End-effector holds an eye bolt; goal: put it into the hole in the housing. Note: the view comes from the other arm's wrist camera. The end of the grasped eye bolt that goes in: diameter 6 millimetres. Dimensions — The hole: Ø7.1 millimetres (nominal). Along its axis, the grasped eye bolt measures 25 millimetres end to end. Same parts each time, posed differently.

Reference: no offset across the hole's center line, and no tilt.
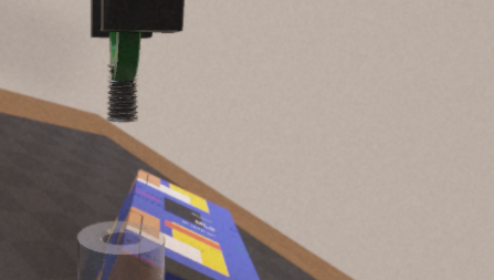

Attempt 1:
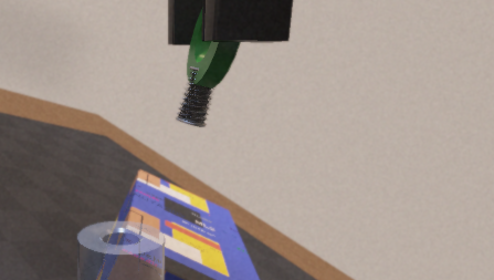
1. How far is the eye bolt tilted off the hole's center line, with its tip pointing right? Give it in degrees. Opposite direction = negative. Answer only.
-14
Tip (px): (190, 123)
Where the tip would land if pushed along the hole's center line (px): (186, 234)

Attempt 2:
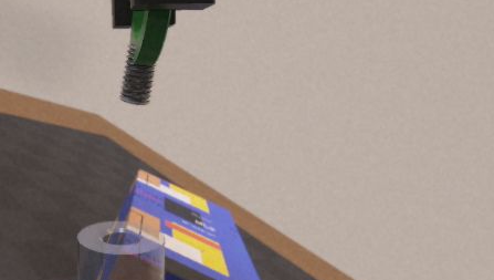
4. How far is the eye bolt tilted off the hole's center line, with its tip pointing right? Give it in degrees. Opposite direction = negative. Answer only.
-9
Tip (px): (134, 100)
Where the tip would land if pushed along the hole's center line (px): (132, 232)

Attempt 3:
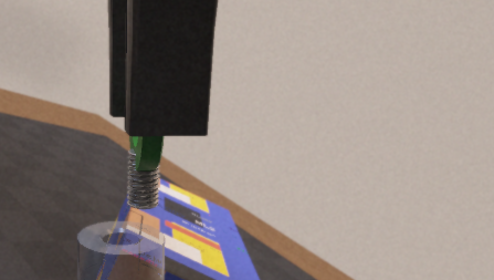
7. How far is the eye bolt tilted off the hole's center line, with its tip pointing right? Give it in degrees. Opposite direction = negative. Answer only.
0
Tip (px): (142, 204)
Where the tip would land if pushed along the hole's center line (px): (142, 236)

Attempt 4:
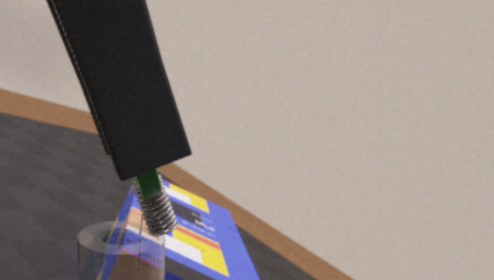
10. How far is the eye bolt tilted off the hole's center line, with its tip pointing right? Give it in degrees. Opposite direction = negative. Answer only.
20
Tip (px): (163, 229)
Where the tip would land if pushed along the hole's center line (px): (163, 234)

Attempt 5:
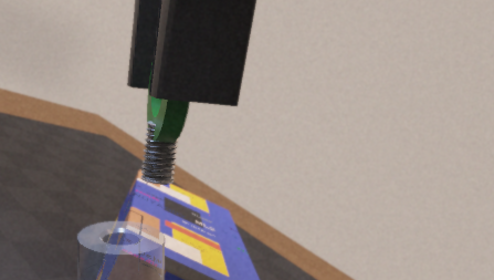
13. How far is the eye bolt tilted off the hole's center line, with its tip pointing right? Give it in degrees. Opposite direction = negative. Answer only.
-5
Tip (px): (156, 180)
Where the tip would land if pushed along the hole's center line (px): (155, 245)
